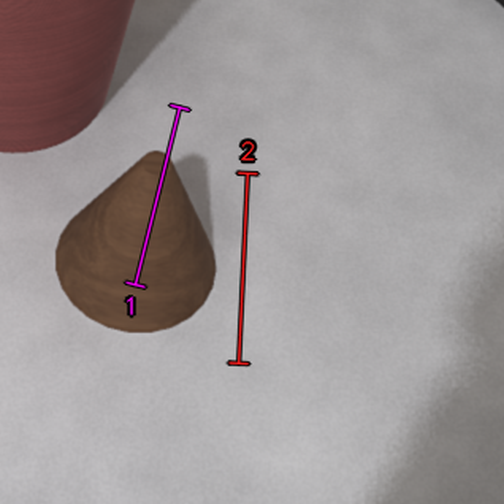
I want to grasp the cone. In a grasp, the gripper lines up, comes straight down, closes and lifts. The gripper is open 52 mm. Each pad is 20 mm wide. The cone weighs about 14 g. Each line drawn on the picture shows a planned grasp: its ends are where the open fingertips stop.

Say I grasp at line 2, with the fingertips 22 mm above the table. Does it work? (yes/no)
no
